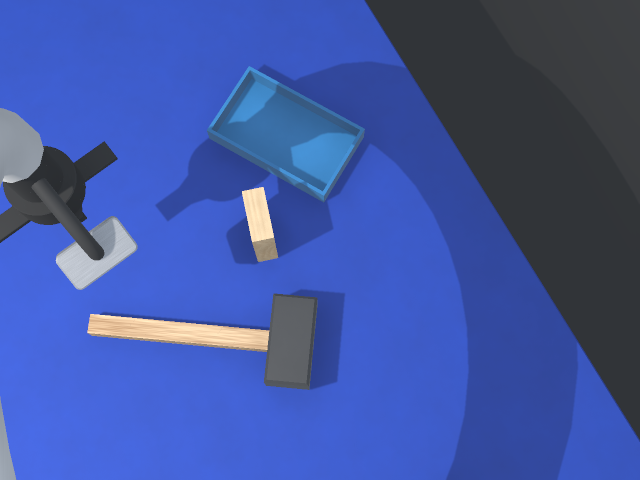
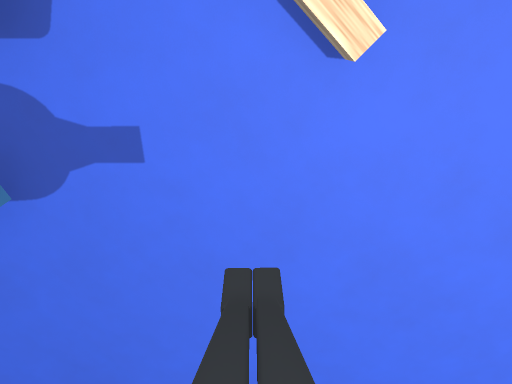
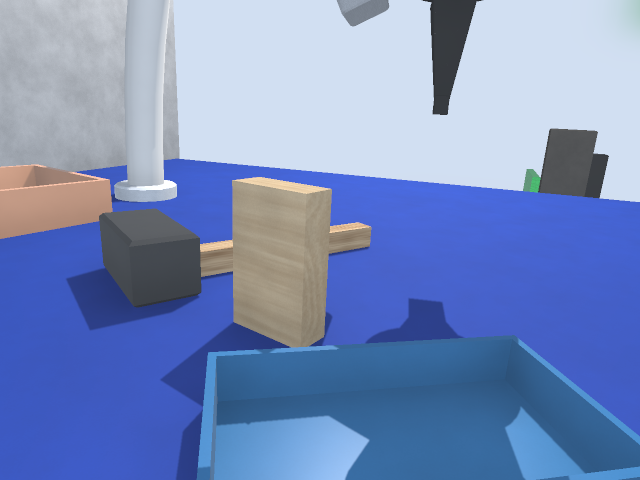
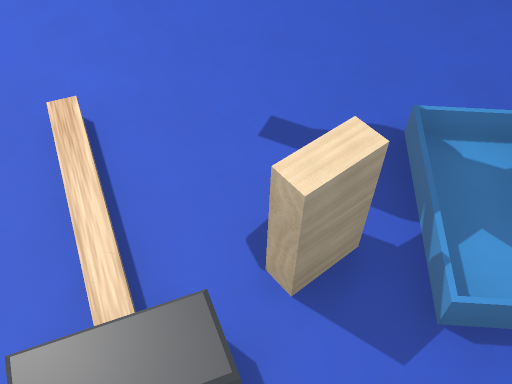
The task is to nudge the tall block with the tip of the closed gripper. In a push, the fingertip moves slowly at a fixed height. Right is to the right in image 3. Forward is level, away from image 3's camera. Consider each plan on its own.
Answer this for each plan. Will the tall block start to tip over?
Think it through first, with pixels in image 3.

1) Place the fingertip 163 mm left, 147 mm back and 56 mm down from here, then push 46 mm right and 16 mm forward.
Center of mass: [279, 260]
Path: [212, 203] to [293, 201]
The push is 86 mm up, and the edge of the base is 14 mm past the center of mass.
Tipping takes table friction over about 0.2, and most tables have more.
Answer: Yes

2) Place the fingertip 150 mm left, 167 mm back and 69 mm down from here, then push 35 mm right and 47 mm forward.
Center of mass: [279, 260]
Path: [228, 236] to [296, 218]
The push is 73 mm up, and the edge of the base is 12 mm past the center of mass.
Tipping takes table friction over about 0.2, and most tables have more.
Answer: Yes
